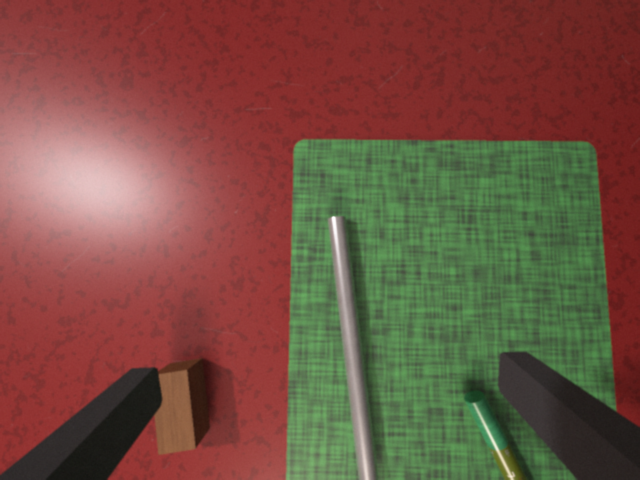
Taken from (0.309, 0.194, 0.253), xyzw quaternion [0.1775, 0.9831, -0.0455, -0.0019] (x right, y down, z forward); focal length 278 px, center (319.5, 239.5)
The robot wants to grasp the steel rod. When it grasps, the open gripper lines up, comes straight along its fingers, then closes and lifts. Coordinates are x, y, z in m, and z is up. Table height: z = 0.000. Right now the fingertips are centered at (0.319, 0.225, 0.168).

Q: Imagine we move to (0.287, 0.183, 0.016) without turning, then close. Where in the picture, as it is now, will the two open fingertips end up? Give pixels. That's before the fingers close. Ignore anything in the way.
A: (285, 245) and (401, 240)

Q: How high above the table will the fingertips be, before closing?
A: 0.016 m

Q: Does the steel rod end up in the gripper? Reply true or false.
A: false

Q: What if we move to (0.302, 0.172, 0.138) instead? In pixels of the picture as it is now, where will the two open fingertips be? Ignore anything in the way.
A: (203, 215) and (439, 204)

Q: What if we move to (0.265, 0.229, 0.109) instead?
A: (331, 304) and (527, 295)
